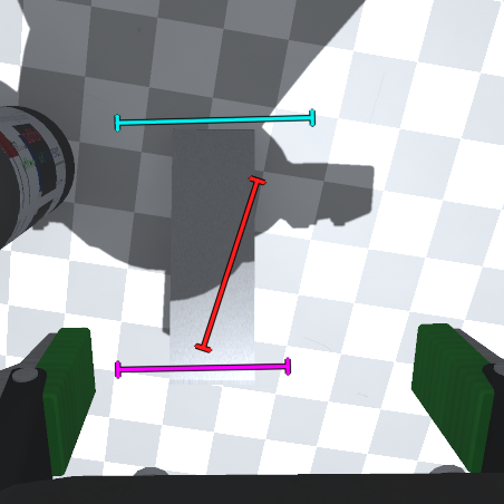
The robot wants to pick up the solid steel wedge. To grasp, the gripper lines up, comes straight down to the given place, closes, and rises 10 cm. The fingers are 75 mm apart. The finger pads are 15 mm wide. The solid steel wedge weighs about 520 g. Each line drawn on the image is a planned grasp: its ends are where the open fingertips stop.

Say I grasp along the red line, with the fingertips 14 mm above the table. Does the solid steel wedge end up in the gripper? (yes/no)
no
